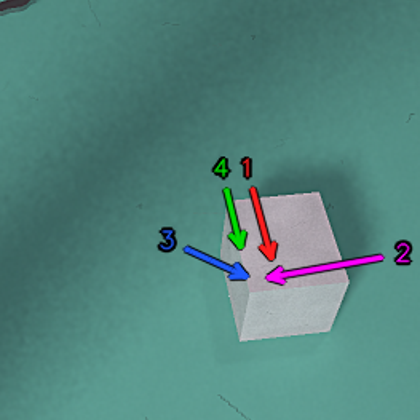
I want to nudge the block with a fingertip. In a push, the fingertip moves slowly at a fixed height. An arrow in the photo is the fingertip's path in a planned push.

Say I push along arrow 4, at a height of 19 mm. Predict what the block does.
It slides, and turns counterclockwise by about 15° (seen from above).

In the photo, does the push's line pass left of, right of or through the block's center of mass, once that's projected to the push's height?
Left of it

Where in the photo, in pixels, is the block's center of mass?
[279, 267]

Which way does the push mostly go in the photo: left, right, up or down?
down

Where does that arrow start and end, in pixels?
From [226, 190] to [240, 246]
